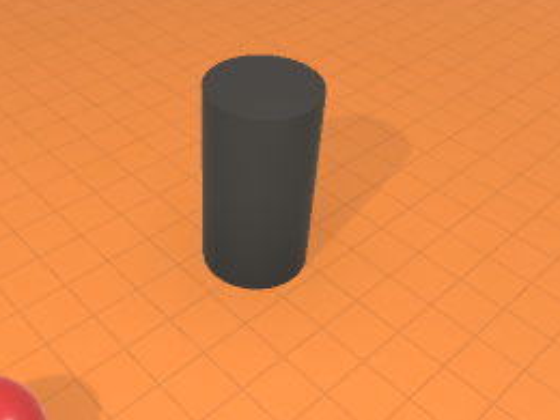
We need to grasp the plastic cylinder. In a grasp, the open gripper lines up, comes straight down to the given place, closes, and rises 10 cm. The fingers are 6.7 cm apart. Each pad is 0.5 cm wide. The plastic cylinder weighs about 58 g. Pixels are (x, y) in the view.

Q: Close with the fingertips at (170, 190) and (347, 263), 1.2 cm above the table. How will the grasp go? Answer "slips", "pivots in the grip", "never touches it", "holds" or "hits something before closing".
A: holds
